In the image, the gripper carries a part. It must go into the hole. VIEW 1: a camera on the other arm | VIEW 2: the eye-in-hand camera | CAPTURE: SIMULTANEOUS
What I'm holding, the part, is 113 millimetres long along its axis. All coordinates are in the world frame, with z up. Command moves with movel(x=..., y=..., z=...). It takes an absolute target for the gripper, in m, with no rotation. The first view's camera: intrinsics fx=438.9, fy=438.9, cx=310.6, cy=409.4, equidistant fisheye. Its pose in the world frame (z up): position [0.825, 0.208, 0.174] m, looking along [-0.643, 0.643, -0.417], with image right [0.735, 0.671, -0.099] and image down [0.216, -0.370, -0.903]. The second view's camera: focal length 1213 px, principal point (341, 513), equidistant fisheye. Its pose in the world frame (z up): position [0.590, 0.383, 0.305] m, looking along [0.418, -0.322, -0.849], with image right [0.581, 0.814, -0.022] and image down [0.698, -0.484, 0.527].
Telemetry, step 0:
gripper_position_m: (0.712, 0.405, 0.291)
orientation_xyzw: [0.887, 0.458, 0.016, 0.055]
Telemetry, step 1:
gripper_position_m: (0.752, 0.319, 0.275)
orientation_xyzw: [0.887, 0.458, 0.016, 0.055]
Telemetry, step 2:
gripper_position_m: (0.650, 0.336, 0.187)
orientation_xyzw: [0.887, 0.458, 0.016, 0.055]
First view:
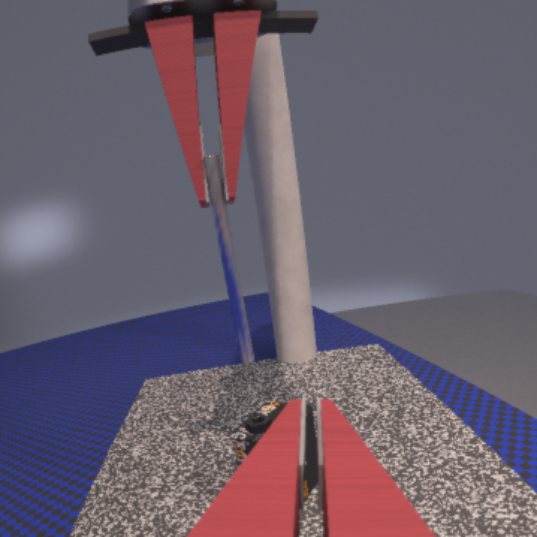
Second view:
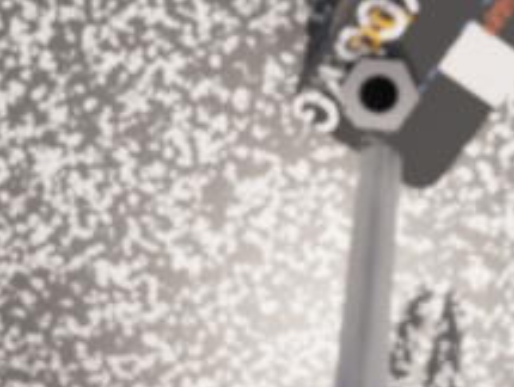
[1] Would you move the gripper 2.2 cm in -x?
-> movel(x=0.628, y=0.336, z=0.187)
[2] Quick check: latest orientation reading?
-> [0.887, 0.458, 0.016, 0.055]
